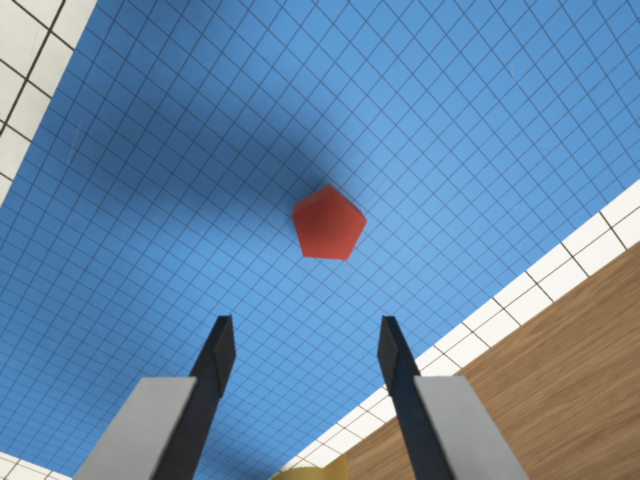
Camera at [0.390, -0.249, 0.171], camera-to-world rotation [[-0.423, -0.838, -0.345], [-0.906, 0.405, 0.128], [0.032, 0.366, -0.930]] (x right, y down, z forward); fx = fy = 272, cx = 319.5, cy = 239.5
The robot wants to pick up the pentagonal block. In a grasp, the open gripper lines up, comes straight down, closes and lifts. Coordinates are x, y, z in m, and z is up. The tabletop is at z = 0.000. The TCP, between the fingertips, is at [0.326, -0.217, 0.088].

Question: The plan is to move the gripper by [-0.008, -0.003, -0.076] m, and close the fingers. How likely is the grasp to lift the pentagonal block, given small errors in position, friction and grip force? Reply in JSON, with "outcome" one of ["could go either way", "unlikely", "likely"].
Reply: {"outcome": "could go either way"}

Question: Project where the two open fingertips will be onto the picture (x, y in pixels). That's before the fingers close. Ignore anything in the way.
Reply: [276, 261] and [361, 262]

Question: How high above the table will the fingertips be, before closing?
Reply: 0.011 m
